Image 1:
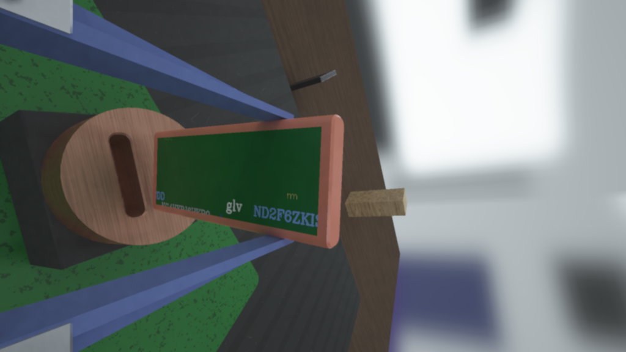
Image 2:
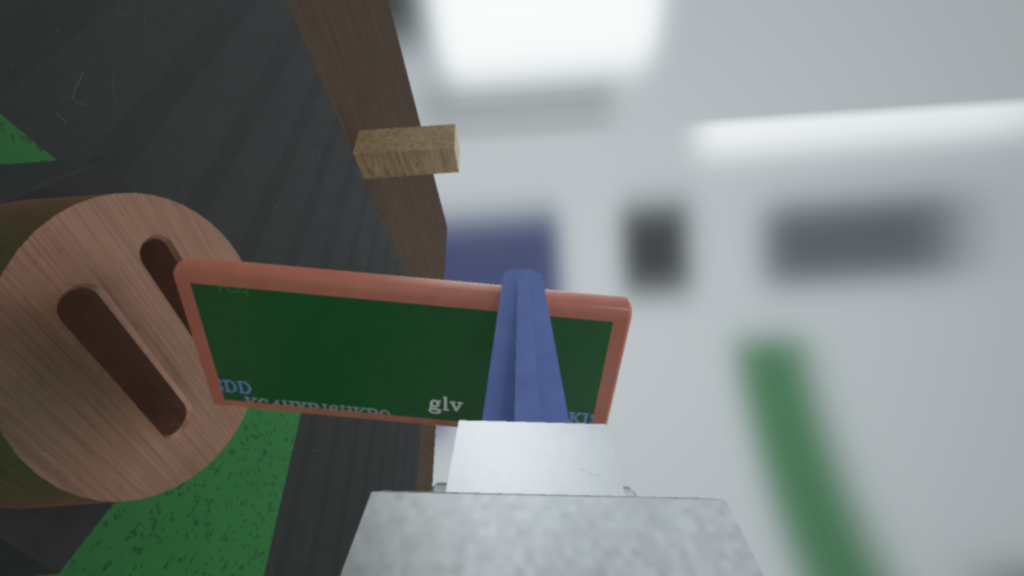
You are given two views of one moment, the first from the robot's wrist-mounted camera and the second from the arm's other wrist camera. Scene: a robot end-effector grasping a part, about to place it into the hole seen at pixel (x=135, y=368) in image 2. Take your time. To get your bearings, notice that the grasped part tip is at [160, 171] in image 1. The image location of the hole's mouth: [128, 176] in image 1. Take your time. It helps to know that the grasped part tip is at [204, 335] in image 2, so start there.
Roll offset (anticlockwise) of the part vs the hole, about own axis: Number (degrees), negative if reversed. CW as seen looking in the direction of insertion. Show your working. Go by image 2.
Across its tip, its midline runs from [182, 261] to [222, 397]
Matched to the hole, that would run from [171, 268] to [230, 389]
So it's rolled about 9° clockwise
=> -9

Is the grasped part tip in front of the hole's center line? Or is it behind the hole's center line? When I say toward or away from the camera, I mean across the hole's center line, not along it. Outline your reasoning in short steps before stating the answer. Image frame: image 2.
Image 2: tip at [204, 335], hole at [135, 368]
Image 1: tip at [160, 171], hole at [128, 176]
Let g be the gap along the axis, d the offset away from image 2's camera, and s the offset downward in image 2
s ≈ -8.2 mm
In image 2 it looks 15.3 mm out along the axis: 0.73 g + 0.68 d + 0.02 s = 15.3
In image 1 it looks 0.6 mm across the axis (down is positive): 0.68 d + 0.74 s = 0.6
Solving: g = 12.0 mm, d = 9.8 mm
=> Behind

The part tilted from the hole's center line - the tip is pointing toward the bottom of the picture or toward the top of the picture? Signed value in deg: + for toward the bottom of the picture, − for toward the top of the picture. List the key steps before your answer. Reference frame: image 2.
Tip at [204, 335]
50 mm back along its center line: [364, 350]
If it were straight, that would be at [364, 324]
The difference has a component of 26.1 px toward the bottom of the picture
At about 3.23 px/mm, that's 26.1 / 3.23 = 8.1 mm
Its back end leans asin(8.1 / 50) = 9° that way, so its tip points toward the top of the picture
=> -9

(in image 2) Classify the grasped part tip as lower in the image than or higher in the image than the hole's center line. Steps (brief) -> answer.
Tip at [204, 335], hole at [135, 368]
Gap along the axis ≈ 12.1 mm
Pushed straight in, it lands at [165, 338]
Its miss has a component of 27.6 px toward the top of the picture
Scale that way ≈ 3.38 px/mm
Offset = 27.6 / 3.38 = 8.2 mm
=> Higher

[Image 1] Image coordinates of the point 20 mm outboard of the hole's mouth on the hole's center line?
[147, 172]

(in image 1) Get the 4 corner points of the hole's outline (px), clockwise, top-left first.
[108, 134], [129, 134], [147, 214], [128, 219]

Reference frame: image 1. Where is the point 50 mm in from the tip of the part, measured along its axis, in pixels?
[209, 174]

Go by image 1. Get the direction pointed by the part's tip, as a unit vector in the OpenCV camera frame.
[-0.85, -0.05, 0.52]

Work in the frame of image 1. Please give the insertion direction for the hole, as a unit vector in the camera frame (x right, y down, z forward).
[-0.89, 0.10, 0.45]

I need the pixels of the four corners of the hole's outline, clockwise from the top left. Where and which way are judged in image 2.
[52, 306], [91, 280], [194, 412], [172, 441]

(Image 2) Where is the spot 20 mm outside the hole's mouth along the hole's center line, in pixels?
[205, 363]

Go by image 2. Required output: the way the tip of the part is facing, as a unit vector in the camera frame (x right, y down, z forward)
[-1.00, -0.09, 0.00]

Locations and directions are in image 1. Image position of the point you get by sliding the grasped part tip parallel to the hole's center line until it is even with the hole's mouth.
[149, 173]
